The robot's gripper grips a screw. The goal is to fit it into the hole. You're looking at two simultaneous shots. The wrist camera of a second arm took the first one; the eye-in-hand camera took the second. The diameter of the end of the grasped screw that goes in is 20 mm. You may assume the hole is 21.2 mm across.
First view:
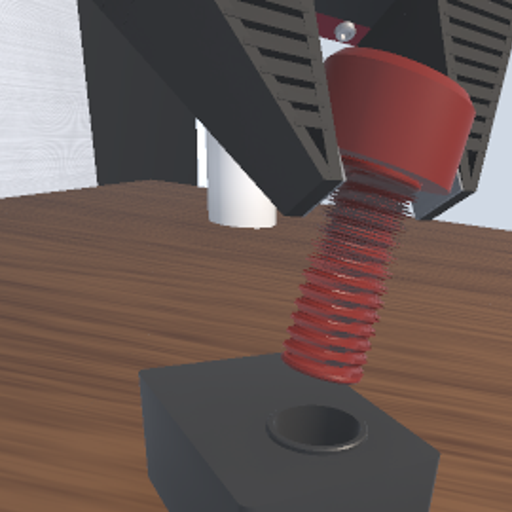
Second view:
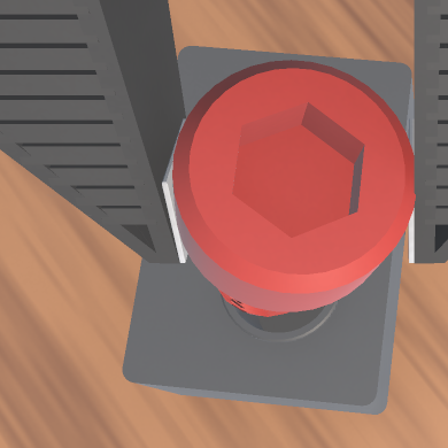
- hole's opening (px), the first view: (317, 424)
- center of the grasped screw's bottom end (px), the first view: (320, 369)
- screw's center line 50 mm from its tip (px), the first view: (387, 135)
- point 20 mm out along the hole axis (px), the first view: (323, 345)
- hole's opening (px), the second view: (280, 280)
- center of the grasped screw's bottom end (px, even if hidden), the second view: (265, 265)
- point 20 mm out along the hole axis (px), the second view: (261, 259)
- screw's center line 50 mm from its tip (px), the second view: (292, 191)
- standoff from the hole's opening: 14 mm
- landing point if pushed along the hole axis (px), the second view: (278, 279)
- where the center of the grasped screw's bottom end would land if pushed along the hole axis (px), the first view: (316, 424)
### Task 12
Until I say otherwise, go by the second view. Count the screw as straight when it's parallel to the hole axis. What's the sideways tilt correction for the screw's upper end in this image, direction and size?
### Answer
Left, 15°
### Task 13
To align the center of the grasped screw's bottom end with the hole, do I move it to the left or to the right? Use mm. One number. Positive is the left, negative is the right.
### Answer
0
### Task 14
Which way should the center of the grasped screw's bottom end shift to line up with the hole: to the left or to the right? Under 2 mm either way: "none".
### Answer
none
